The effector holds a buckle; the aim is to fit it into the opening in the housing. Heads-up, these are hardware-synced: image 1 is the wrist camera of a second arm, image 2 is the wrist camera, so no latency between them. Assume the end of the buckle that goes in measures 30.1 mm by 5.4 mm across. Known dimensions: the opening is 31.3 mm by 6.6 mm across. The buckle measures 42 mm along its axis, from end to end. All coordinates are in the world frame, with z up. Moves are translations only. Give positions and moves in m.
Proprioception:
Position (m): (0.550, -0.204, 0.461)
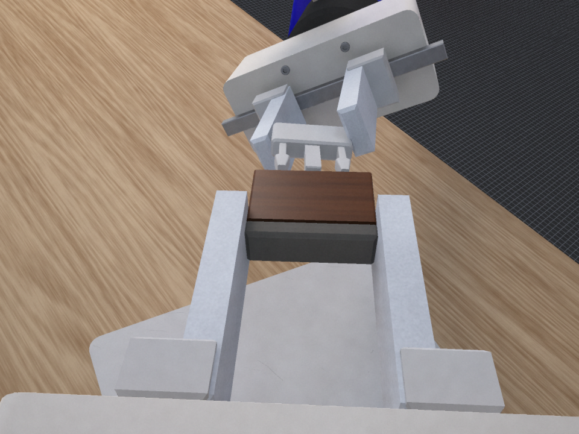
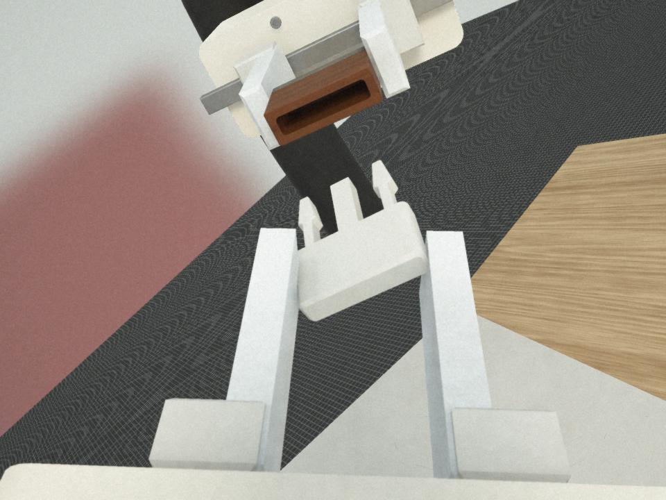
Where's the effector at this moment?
(0.550, -0.204, 0.461)
